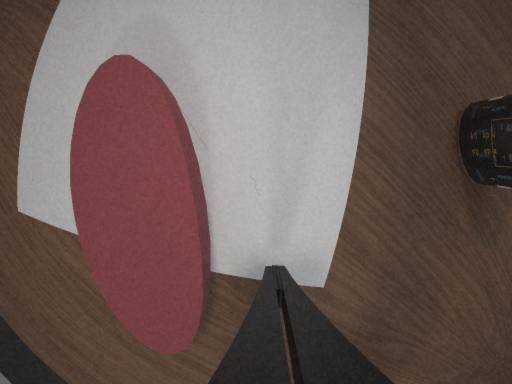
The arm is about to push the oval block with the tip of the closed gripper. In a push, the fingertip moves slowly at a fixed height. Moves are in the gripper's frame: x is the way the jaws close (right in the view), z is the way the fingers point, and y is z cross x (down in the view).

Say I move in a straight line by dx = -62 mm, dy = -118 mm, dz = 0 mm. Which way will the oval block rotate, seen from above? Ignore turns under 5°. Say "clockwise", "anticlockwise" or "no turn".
no turn

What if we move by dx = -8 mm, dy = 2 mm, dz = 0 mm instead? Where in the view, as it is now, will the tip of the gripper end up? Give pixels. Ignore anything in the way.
[260, 277]
